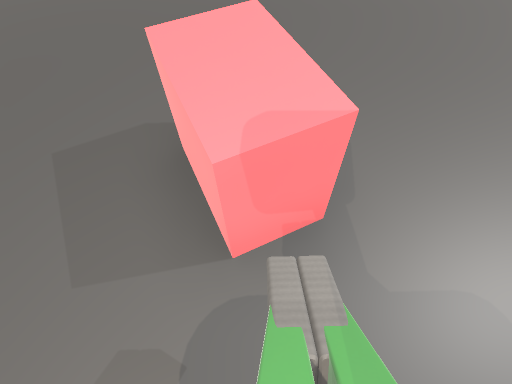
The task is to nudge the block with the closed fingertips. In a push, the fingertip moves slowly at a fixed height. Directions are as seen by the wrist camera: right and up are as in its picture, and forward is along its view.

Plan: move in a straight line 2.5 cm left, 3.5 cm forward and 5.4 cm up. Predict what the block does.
It slides, and turns clockwise by about 20° (seen from above).

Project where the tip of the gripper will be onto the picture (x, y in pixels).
[220, 117]

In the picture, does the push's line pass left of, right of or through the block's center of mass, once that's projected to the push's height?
Left of it
